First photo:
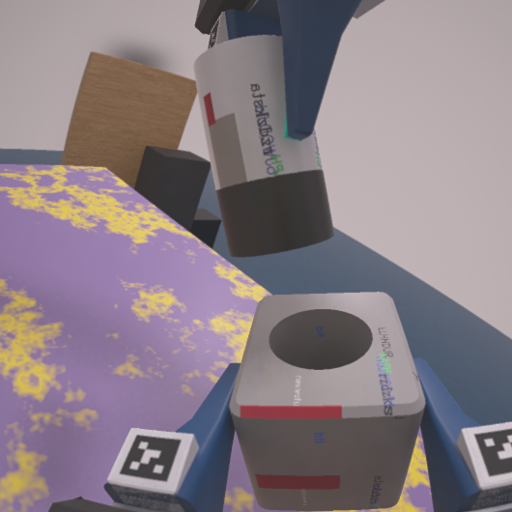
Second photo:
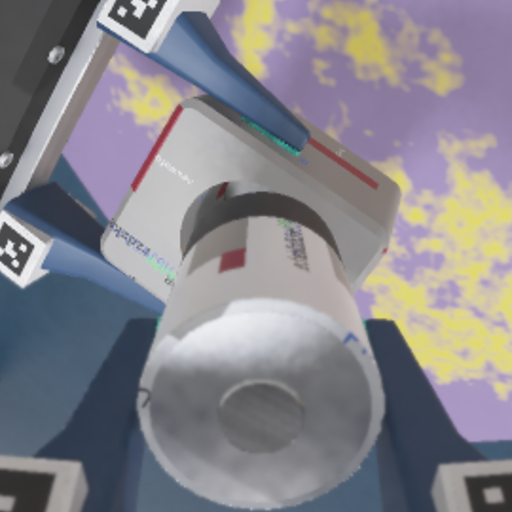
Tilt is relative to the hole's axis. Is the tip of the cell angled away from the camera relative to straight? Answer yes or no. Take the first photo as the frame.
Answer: no
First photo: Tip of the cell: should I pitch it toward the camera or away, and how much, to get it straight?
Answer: Away, 12°
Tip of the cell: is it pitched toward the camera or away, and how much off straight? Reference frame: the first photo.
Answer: Toward, 12°
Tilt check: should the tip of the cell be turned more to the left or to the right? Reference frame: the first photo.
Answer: left
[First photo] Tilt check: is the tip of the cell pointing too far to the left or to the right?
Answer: right
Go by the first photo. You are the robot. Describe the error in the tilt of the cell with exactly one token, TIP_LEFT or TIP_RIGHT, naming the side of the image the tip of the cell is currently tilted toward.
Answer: TIP_RIGHT
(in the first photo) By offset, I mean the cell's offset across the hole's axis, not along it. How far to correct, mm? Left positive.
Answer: -10.4 mm
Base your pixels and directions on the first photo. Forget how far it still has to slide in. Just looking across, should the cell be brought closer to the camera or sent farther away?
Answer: closer
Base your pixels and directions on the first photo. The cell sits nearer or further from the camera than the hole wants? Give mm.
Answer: Further, 8.8 mm.
